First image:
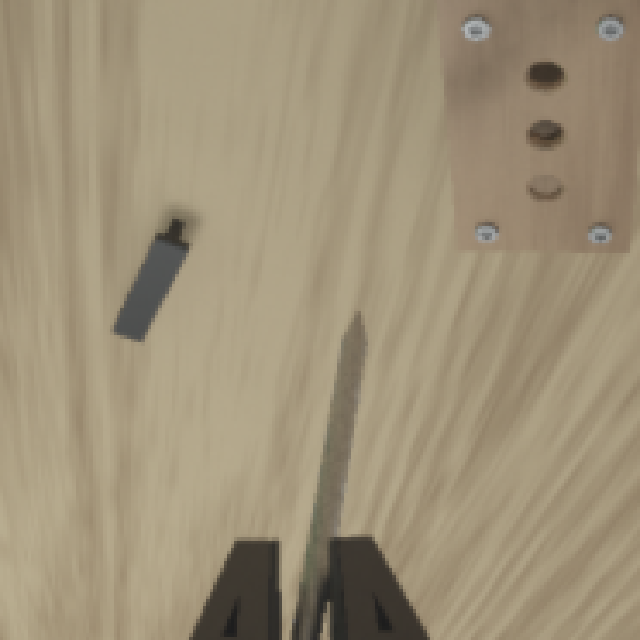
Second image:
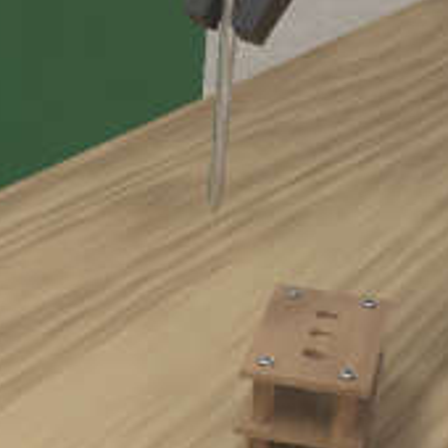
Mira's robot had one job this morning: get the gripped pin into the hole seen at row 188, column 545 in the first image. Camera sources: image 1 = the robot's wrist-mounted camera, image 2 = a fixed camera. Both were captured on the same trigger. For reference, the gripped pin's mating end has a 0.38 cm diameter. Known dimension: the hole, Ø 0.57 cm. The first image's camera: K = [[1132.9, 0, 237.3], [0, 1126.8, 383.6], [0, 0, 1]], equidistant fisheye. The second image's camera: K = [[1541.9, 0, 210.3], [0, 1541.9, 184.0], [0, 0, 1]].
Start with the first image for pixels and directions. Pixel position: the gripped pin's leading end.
(359, 311)
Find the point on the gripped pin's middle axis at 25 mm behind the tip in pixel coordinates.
(337, 449)
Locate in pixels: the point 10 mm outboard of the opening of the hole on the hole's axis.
(546, 231)
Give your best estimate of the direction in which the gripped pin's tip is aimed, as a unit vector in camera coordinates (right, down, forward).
[0.18, -0.79, 0.59]
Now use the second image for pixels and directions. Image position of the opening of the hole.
(314, 353)
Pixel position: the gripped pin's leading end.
(213, 216)
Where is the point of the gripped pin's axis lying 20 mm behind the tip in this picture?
(220, 136)
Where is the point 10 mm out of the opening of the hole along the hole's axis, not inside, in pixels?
(318, 315)
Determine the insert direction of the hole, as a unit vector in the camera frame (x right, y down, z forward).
[-0.08, 0.94, 0.33]
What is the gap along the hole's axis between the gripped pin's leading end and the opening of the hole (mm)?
30.0
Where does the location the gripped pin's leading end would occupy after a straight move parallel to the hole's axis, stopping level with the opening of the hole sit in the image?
(204, 329)
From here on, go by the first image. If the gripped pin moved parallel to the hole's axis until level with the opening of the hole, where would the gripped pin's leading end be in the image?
(376, 174)
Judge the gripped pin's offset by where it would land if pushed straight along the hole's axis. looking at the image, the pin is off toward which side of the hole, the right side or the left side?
the left side
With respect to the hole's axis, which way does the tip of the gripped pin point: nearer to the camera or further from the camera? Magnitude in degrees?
2 degrees further
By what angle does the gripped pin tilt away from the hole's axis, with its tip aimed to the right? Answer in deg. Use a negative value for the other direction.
1
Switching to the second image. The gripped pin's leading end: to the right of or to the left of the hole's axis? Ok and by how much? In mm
27.3 mm left
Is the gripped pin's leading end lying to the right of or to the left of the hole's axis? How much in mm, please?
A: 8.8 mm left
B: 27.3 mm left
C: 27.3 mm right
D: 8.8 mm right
B
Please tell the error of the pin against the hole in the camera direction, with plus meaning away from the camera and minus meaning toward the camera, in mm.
+7.1 mm
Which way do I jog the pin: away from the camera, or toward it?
toward
